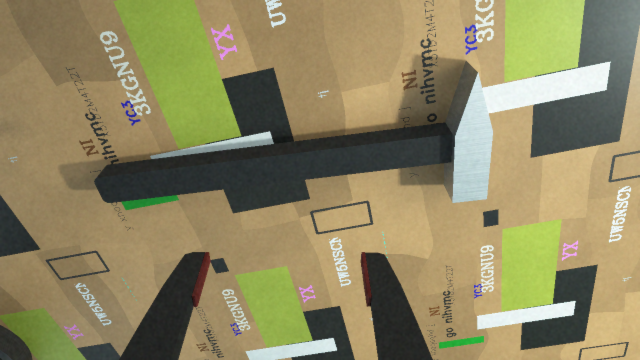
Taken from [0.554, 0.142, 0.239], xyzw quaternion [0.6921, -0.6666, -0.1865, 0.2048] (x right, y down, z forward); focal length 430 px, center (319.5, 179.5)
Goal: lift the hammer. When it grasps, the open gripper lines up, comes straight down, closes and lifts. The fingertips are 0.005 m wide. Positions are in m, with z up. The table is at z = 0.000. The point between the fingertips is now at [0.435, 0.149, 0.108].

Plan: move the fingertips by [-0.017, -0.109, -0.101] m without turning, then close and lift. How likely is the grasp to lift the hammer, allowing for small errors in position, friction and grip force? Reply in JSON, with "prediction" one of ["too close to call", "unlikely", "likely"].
{"prediction": "likely"}

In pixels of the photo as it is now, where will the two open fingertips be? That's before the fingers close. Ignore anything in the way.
[418, 170] and [514, 171]

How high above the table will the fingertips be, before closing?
0.007 m

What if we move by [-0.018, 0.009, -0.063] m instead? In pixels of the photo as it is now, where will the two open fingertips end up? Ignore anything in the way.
[220, 201] and [331, 202]

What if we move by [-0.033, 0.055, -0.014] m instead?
[105, 285] and [236, 285]

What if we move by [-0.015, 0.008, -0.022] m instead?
[205, 248] and [336, 249]

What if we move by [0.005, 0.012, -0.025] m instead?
[194, 209] and [330, 209]

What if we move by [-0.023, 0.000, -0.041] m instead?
[230, 235] and [349, 235]

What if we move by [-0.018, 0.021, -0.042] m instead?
[188, 225] and [309, 225]

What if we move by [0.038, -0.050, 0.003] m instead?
[341, 186] and [511, 187]

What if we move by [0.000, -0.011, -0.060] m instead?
[254, 178] and [370, 179]
